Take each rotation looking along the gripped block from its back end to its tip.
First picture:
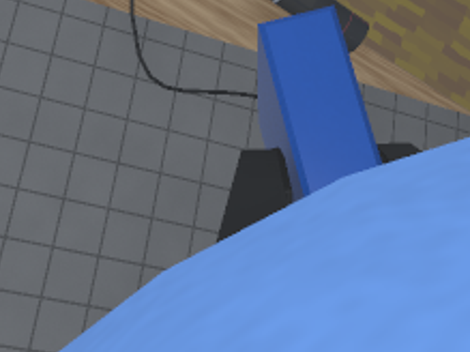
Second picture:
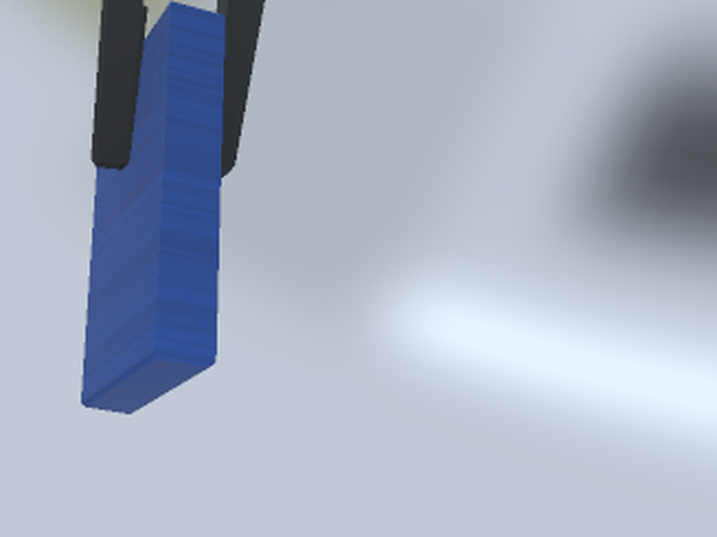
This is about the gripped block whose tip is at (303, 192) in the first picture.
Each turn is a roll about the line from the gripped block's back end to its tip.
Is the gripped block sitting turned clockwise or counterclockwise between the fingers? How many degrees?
12° counterclockwise
